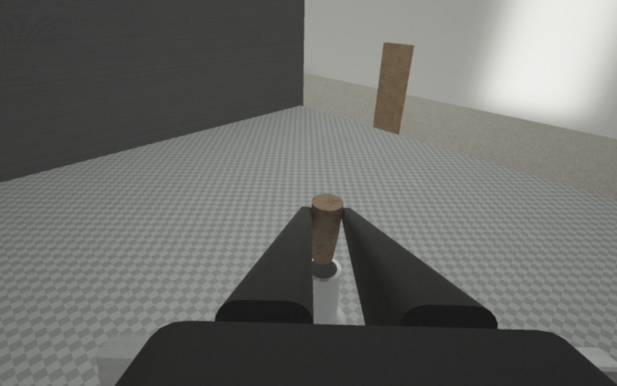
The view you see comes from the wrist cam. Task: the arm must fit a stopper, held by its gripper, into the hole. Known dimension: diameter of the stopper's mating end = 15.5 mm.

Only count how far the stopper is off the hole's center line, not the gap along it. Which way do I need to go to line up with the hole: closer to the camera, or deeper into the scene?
Closer to the camera.
